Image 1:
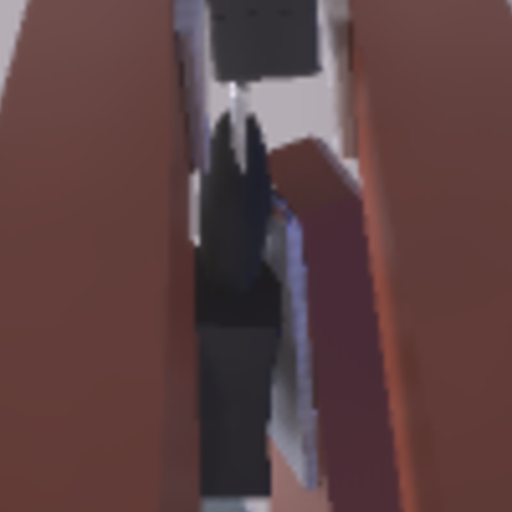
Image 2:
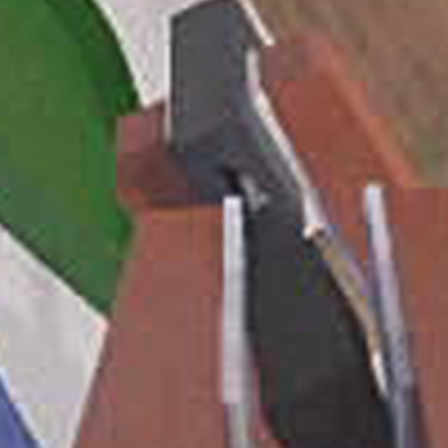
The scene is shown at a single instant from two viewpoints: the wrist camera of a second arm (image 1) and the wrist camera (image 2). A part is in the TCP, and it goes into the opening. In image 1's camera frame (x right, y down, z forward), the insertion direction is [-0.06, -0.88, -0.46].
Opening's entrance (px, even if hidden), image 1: (263, 31)
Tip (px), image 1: (240, 71)
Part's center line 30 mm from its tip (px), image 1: (226, 372)
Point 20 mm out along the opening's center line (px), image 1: (280, 245)
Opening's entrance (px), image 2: (240, 191)
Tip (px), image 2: (258, 197)
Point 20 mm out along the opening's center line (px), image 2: (249, 307)
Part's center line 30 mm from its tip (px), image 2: (316, 368)
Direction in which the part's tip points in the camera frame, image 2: [-0.18, -0.44, 0.88]
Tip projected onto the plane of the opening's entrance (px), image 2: (256, 178)
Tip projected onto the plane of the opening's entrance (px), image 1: (236, 29)
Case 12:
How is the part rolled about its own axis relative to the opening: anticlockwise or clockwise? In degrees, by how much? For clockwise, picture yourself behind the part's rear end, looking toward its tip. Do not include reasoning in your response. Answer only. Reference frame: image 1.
0°
